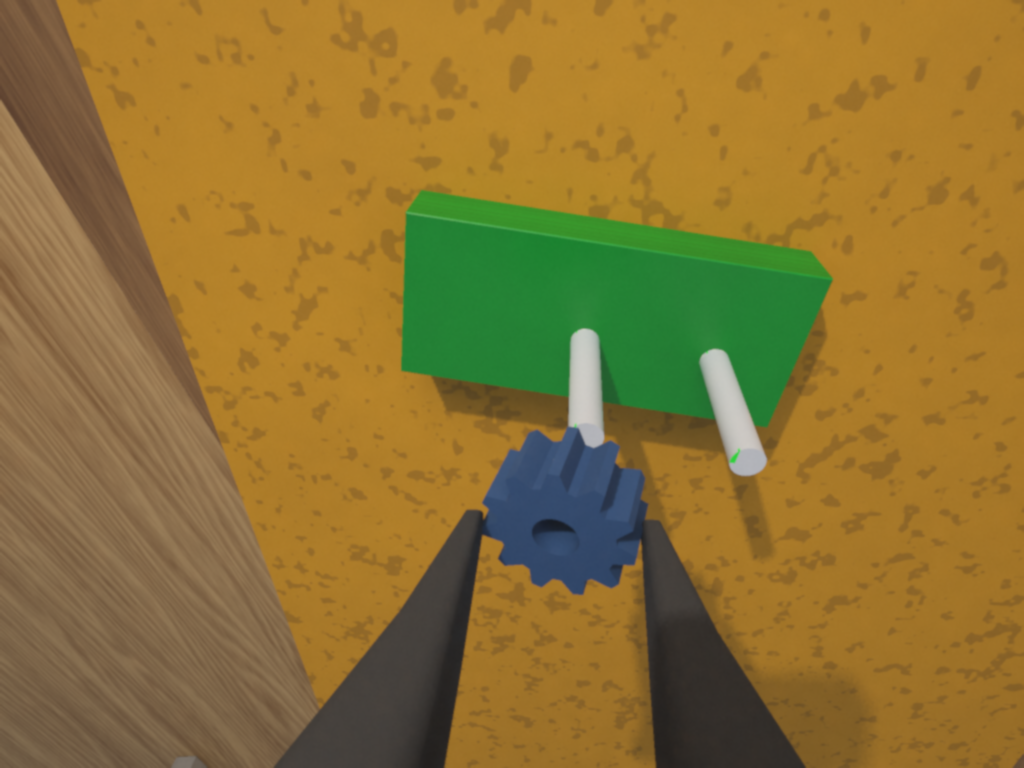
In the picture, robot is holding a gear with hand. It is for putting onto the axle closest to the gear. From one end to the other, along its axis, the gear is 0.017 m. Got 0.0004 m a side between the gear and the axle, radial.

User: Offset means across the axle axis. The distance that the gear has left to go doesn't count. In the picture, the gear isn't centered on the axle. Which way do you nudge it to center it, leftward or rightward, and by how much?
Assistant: Rightward, 3.0 mm

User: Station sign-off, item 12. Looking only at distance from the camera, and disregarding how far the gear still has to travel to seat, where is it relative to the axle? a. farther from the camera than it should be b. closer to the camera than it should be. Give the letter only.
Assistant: b

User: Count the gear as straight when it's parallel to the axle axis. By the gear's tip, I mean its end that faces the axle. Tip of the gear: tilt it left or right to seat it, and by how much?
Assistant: Left by 13°
